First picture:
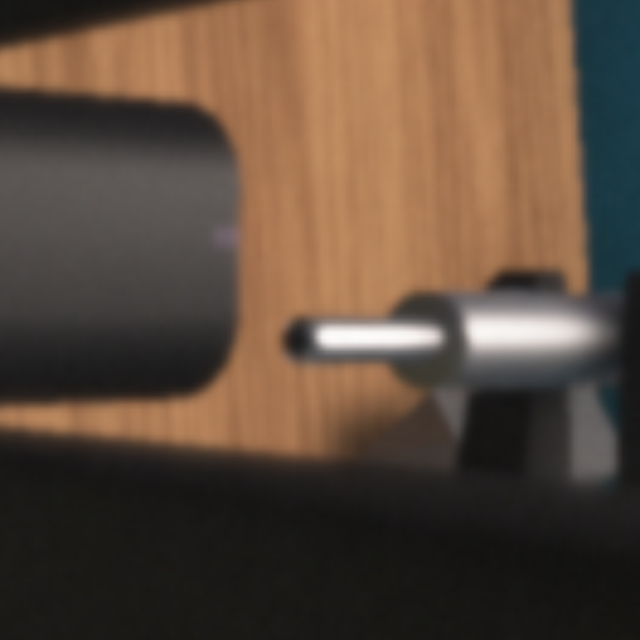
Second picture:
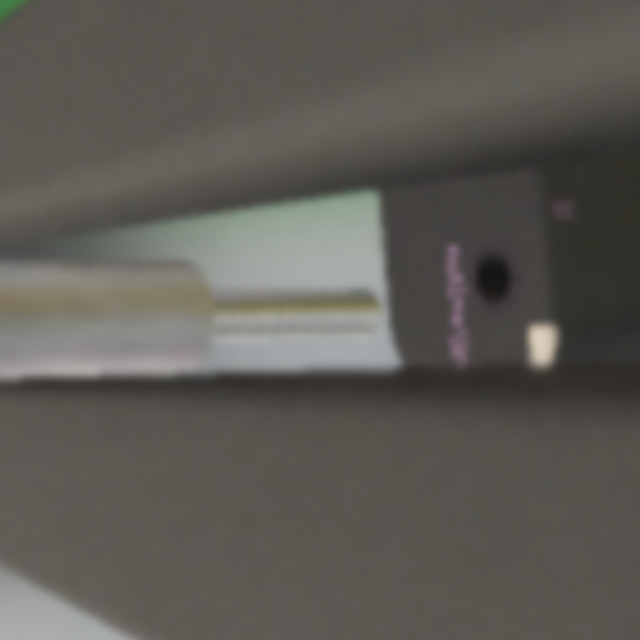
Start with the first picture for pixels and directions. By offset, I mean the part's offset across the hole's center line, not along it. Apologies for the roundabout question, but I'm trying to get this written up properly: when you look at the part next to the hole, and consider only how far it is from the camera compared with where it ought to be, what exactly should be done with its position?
Move it farther from the camera

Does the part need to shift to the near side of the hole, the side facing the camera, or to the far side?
far

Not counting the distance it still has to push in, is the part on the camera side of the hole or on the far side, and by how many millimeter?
On the camera side, 2.0 mm.

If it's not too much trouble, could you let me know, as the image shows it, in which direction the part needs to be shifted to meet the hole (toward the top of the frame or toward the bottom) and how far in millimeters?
Toward the top of the frame, 2.7 mm

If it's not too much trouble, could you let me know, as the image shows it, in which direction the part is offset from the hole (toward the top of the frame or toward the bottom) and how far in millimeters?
Toward the bottom of the frame, 2.7 mm

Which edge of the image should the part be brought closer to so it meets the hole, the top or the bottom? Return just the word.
top

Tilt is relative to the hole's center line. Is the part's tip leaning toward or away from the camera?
It's leaning toward the camera.

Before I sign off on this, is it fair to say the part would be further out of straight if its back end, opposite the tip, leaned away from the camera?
Yes

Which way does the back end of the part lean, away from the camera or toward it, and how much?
Away from the camera, 3 degrees.
